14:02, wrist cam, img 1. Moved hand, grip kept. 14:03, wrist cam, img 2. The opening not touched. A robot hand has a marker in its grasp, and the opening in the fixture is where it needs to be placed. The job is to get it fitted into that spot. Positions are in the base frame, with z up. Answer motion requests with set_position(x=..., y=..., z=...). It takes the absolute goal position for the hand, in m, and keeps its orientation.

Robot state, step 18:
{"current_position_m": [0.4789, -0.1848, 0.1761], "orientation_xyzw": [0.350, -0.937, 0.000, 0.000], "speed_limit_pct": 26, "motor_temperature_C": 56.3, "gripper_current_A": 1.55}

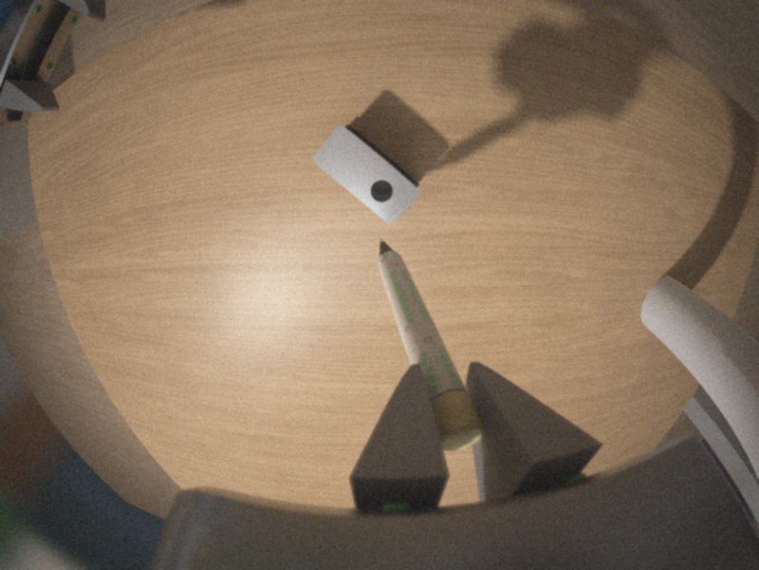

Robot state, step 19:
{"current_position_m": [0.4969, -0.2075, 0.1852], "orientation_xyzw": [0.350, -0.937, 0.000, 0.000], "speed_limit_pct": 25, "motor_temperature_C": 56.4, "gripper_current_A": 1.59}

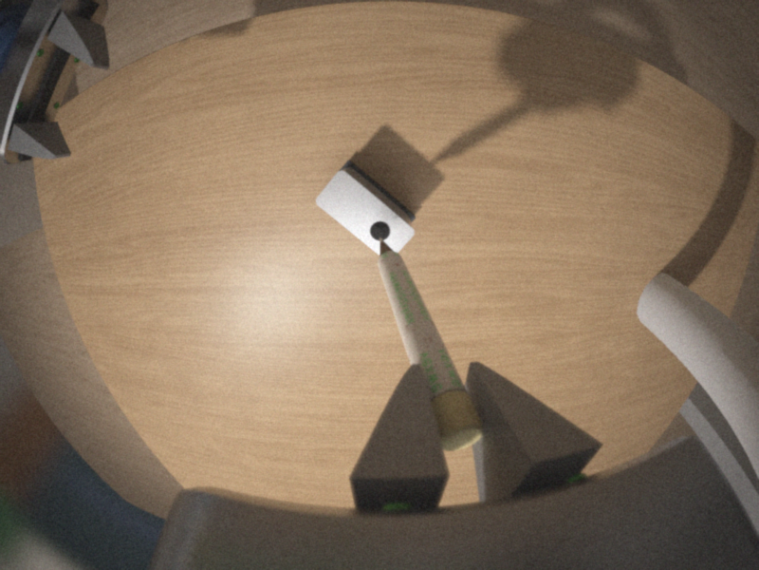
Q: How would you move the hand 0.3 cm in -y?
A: set_position(x=0.4969, y=-0.2105, z=0.1852)
